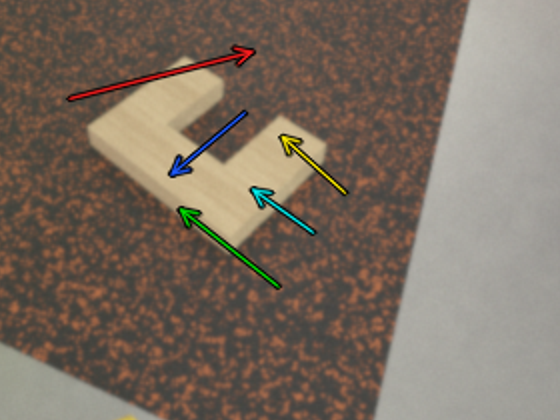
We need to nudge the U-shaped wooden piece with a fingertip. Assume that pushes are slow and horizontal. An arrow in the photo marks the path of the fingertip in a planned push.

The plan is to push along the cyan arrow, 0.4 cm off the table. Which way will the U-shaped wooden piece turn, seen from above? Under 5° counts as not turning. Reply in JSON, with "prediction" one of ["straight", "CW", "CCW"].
{"prediction": "straight"}

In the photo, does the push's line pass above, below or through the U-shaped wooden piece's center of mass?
Through it

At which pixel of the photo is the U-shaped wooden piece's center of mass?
[198, 149]

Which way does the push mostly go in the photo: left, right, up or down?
left

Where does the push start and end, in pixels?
From [313, 232] to [253, 190]
